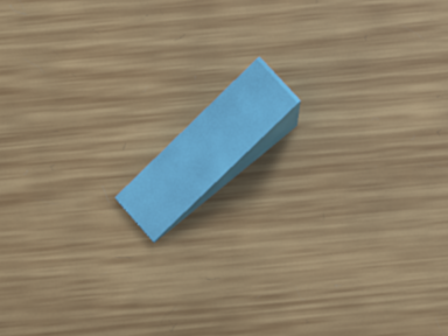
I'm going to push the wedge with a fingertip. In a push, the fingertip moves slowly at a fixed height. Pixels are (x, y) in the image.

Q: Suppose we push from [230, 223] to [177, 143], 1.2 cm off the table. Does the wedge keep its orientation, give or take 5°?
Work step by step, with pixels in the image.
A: In the image, it goes mostly up.
The center of mass is at [227, 137].
The push's line passes left of the center of mass.
Pushing up, left of the center of mass, turns it clockwise.
Answer: No.
